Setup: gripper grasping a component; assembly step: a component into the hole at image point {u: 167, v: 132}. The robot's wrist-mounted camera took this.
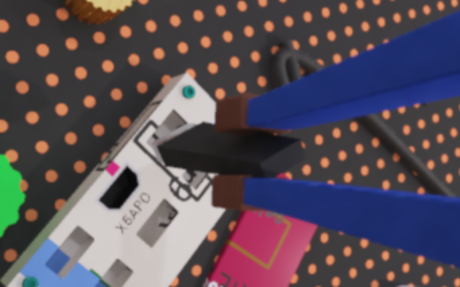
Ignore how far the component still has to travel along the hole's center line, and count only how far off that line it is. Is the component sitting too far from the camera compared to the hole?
No
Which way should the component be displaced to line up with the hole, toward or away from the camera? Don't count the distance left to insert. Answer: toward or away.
away
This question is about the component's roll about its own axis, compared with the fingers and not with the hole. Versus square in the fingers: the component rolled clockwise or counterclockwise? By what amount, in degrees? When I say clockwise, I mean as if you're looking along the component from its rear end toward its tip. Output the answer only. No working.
31 degrees counterclockwise
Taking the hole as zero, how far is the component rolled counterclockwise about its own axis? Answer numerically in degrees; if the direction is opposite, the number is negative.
-21
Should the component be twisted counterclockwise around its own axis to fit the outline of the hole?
Yes
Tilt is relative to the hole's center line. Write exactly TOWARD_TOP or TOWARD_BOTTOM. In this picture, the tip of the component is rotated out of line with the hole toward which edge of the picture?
TOWARD_TOP
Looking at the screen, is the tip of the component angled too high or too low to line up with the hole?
Too high
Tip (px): [172, 141]
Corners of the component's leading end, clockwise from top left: [150, 143], [186, 123], [193, 140], [157, 160]
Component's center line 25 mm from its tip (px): [205, 147]
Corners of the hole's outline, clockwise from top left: [173, 108], [189, 123], [161, 157], [145, 142]
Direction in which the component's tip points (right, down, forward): [-0.47, -0.11, 0.87]
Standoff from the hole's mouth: 20.1 mm
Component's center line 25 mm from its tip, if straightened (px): [204, 138]
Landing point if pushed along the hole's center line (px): [151, 144]
